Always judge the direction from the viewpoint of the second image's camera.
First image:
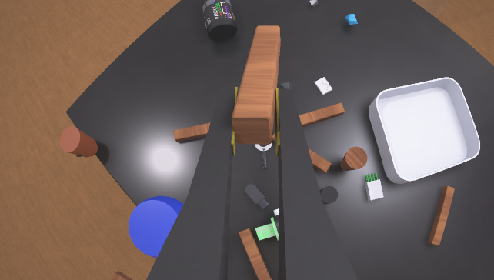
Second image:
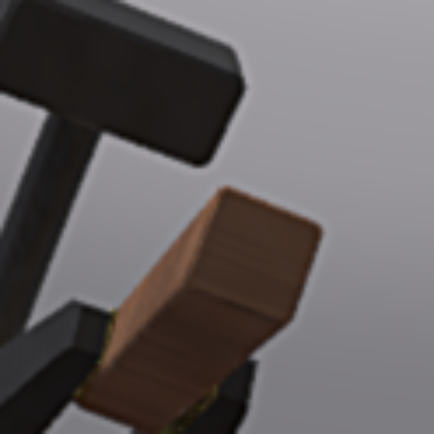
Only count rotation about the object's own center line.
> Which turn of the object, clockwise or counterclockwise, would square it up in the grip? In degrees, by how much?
Counterclockwise, 4.4°
